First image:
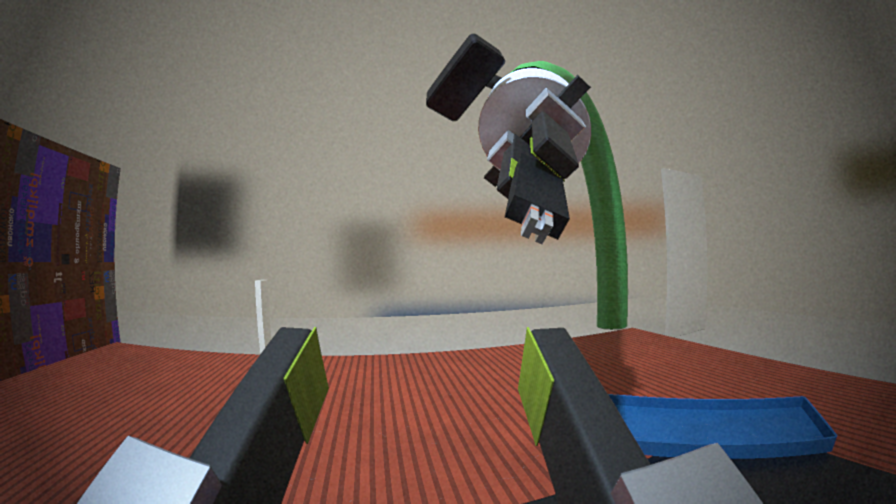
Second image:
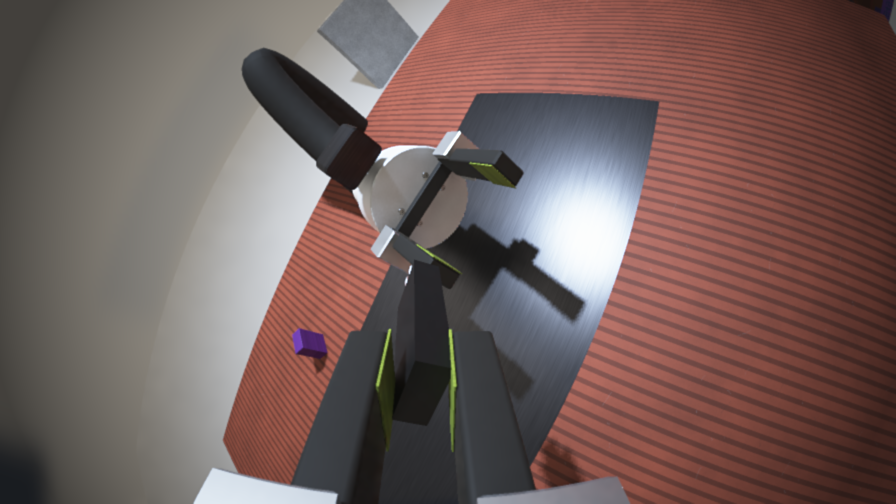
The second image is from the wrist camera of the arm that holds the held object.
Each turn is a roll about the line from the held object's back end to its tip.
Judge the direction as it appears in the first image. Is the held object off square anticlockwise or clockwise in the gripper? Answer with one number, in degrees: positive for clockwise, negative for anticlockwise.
-19
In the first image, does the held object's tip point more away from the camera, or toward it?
Toward
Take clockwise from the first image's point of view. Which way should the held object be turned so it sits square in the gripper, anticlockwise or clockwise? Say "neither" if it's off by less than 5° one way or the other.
Clockwise
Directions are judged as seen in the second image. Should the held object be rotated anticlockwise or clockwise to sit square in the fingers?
Anticlockwise
